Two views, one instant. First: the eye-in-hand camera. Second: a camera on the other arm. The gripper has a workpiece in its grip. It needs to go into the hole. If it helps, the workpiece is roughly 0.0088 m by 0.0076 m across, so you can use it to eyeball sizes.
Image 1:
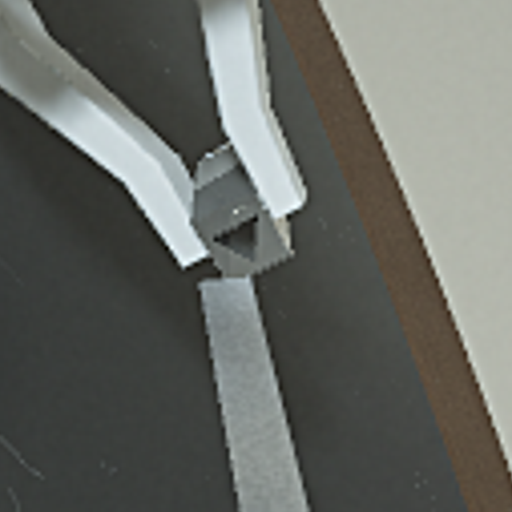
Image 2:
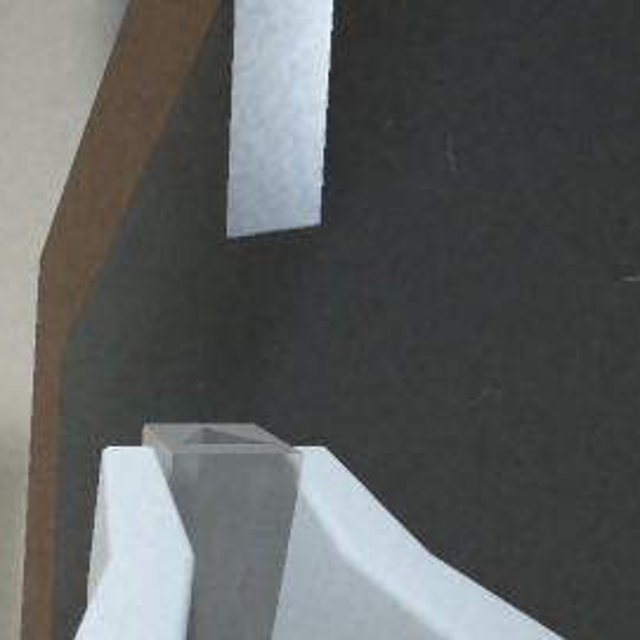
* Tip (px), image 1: (225, 290)
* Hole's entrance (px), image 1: (241, 239)
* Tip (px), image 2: (274, 237)
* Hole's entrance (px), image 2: (217, 437)
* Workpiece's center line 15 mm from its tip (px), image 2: (282, 78)
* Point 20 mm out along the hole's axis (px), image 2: (241, 248)
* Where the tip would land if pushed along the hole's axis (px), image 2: (246, 438)
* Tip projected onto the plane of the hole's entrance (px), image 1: (225, 246)

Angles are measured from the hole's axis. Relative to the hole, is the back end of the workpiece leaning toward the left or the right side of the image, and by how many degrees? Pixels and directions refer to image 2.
Toward the left side, 5 degrees

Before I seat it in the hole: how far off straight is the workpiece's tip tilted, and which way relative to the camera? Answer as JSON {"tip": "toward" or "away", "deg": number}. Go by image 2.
{"tip": "toward", "deg": 12}

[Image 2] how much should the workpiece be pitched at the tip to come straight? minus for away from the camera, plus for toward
-12°

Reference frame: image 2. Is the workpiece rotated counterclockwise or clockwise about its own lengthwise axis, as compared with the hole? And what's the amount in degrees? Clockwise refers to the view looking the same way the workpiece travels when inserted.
28° clockwise

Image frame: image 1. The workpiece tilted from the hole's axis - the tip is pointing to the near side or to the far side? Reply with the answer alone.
Near side

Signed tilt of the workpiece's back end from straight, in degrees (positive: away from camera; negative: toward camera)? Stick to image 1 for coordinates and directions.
+11°
